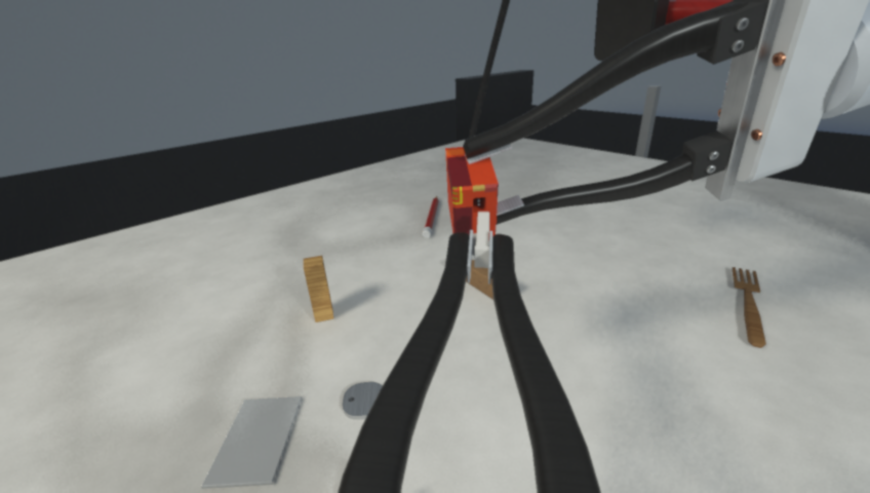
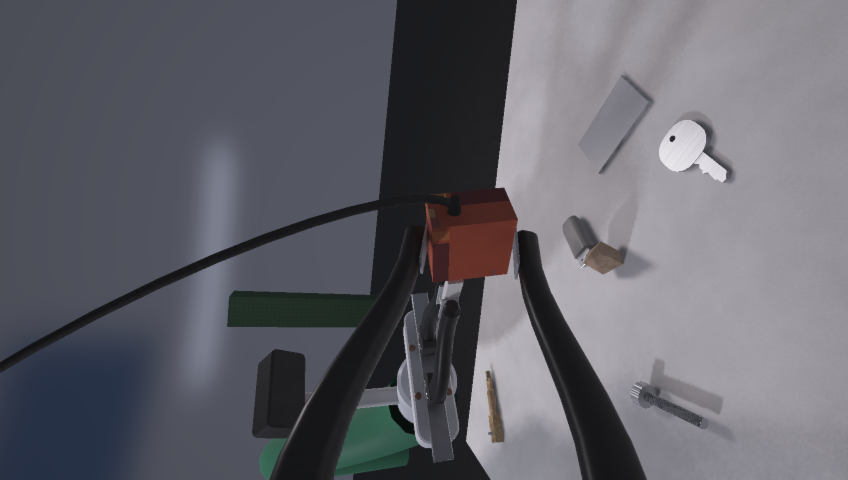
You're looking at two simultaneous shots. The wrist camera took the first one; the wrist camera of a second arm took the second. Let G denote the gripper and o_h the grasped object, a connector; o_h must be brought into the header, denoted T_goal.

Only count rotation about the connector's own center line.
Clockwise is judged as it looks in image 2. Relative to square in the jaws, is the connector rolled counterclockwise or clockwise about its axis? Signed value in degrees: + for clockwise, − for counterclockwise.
0
